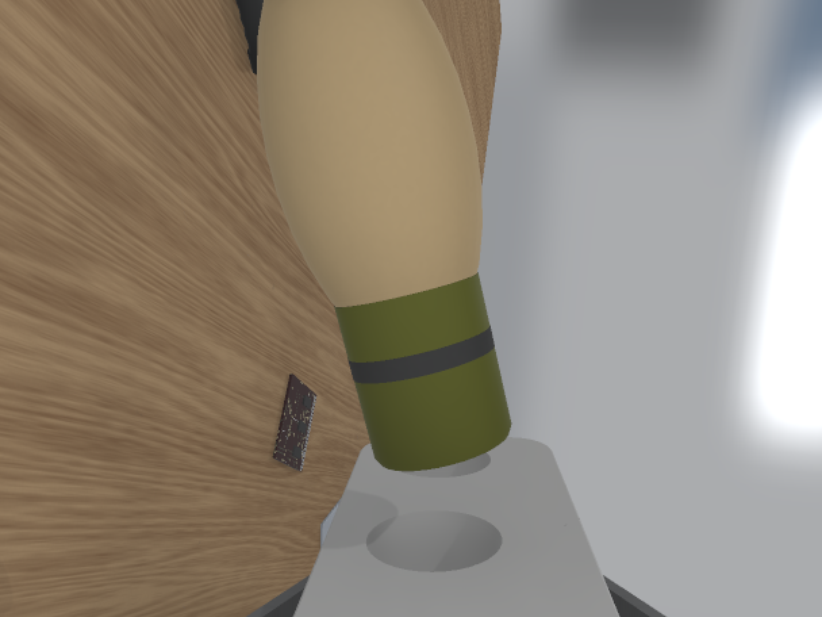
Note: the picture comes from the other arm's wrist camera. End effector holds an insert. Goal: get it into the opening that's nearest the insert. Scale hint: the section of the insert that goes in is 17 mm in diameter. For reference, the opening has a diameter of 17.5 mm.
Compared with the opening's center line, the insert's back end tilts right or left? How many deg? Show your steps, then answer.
Leading end at [444, 444]
30 mm back along its center line: [383, 194]
If it were straight, that would be at [443, 187]
The difference has a component of 59.9 px left
At about 8.94 px/mm, that's 59.9 / 8.94 = 6.7 mm
Its back end leans asin(6.7 / 30) = 13° that way, so its leading end points right
Answer: left, 13 degrees
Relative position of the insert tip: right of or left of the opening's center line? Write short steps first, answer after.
Leading end at [444, 444], opening at [434, 538]
Gap along the axis ≈ 13.5 mm
Pushed straight in, it lands at [444, 546]
Its miss has a component of 10.2 px right
Scale that way ≈ 7.87 px/mm
Offset = 10.2 / 7.87 = 1.3 mm
Answer: right
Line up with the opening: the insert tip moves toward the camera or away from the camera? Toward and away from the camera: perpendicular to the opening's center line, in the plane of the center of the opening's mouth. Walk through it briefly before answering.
Leading end at [444, 444], opening at [434, 538]
Gap along the axis ≈ 13.5 mm
Pushed straight in, it lands at [444, 546]
Its miss has a component of 8.4 px toward the camera
Scale that way ≈ 3.58 px/mm
Offset = 8.4 / 3.58 = 2.3 mm
Answer: away
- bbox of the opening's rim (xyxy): [366, 510, 502, 571]
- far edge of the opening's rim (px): [434, 510]
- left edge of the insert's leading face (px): [379, 458]
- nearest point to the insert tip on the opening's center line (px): [433, 438]
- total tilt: 13 degrees
